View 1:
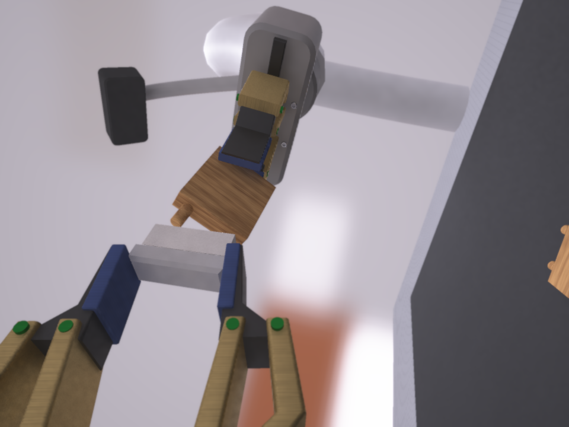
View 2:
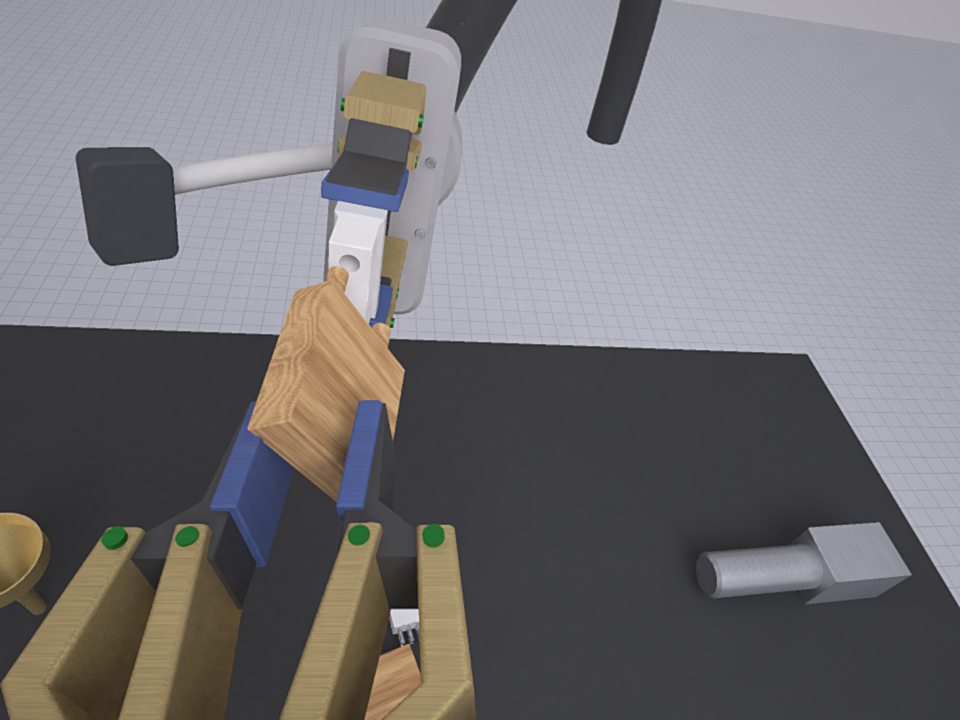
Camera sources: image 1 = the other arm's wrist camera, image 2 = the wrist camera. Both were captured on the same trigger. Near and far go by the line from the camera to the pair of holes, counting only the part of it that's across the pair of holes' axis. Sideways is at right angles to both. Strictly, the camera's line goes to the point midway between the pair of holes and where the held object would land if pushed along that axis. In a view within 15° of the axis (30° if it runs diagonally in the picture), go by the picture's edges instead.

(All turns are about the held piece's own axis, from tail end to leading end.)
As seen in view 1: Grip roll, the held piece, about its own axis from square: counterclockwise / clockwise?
Clockwise
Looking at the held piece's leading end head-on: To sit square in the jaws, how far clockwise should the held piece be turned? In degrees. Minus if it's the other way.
-21.0
